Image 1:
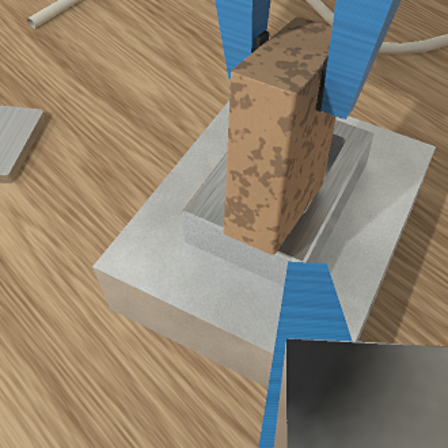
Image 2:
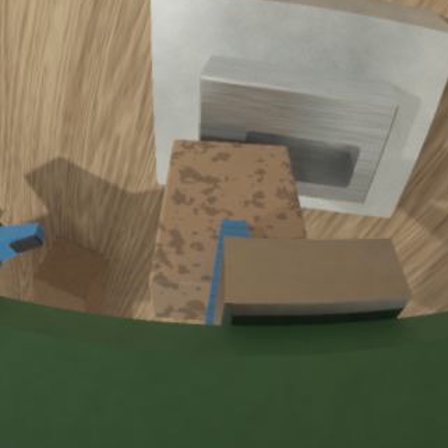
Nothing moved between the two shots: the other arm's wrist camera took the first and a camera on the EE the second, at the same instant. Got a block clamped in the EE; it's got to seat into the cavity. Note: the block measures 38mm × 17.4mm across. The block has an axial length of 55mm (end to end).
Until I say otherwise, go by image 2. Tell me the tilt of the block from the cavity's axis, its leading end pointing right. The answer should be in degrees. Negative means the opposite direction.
-10

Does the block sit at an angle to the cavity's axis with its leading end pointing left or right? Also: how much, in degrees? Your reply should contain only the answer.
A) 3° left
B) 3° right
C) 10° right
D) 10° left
D

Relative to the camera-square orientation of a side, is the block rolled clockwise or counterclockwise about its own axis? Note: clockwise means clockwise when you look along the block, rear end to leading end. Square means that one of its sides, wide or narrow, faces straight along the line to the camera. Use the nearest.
clockwise

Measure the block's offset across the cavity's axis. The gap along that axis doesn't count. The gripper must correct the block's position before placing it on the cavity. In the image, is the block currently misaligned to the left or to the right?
To the left

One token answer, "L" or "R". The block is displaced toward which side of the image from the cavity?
L

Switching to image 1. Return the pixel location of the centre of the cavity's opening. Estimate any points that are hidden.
(301, 165)

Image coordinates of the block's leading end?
(276, 206)

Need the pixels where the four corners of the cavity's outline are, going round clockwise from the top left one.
(300, 121), (347, 138), (303, 216), (251, 195)

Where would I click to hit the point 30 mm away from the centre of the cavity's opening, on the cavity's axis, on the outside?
(308, 101)

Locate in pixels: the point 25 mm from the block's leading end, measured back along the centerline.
(284, 144)

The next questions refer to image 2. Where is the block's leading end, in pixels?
(228, 163)

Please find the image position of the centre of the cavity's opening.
(300, 160)

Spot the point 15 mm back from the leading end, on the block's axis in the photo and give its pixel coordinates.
(229, 193)

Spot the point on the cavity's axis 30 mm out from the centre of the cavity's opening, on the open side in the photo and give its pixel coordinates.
(298, 224)

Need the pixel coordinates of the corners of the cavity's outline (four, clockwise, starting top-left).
(246, 130), (361, 147), (347, 188), (241, 173)

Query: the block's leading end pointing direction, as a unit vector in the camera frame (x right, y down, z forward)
[0.00, -0.54, 0.84]

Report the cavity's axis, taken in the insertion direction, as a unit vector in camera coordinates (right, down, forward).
[0.17, -0.54, 0.82]

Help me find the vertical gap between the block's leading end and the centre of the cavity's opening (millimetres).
5.3

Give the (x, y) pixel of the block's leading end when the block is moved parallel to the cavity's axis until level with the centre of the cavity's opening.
(231, 153)

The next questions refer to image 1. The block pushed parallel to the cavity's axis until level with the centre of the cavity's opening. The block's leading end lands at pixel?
(275, 216)

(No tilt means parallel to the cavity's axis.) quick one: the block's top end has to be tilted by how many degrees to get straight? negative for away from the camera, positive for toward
+9°

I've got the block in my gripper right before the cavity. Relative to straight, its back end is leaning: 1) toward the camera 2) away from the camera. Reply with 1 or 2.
2
